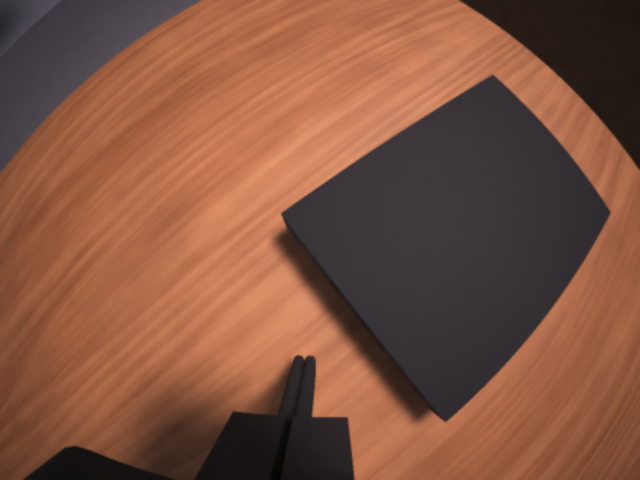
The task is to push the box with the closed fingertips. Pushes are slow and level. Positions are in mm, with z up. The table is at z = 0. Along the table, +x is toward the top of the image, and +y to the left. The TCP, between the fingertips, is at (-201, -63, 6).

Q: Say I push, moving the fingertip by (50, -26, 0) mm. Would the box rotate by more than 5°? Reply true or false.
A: true

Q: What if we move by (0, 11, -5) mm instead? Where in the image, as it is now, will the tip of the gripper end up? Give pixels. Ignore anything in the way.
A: (283, 366)

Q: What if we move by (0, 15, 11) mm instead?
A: (269, 370)

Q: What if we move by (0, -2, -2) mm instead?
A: (308, 367)
